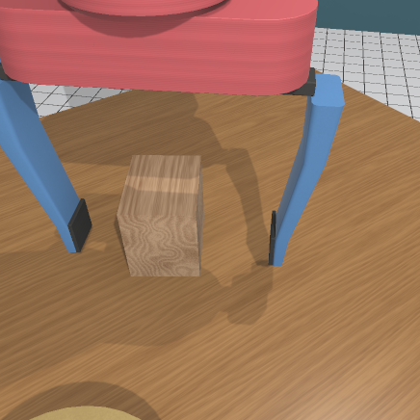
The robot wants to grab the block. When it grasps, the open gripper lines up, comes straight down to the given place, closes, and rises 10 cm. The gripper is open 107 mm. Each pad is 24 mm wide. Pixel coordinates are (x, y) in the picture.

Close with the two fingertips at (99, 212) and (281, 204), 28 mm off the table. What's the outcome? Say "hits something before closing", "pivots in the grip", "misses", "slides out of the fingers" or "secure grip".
secure grip
